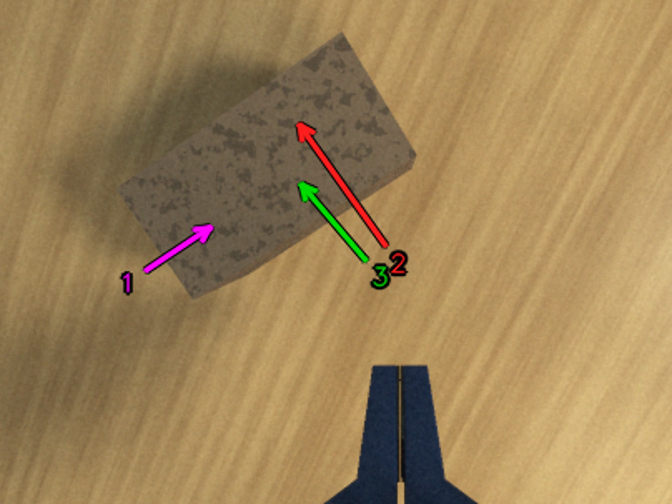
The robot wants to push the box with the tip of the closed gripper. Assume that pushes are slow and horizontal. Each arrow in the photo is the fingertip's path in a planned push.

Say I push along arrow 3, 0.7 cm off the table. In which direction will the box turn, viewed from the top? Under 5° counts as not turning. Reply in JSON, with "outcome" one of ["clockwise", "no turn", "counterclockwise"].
{"outcome": "no turn"}
